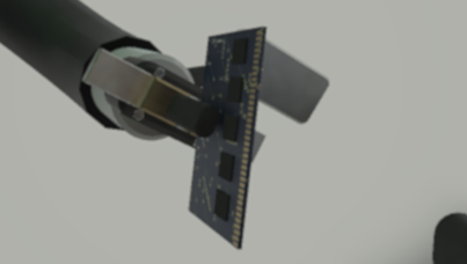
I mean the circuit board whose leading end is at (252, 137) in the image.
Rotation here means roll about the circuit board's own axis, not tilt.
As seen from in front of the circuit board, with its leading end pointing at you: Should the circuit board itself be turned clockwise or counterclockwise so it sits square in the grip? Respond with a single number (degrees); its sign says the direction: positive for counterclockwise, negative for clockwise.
-20
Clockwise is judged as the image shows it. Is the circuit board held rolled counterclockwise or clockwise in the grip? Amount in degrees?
counterclockwise, 20 deg
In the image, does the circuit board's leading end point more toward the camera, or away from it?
toward
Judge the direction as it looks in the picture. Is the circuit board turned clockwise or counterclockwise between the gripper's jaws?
counterclockwise
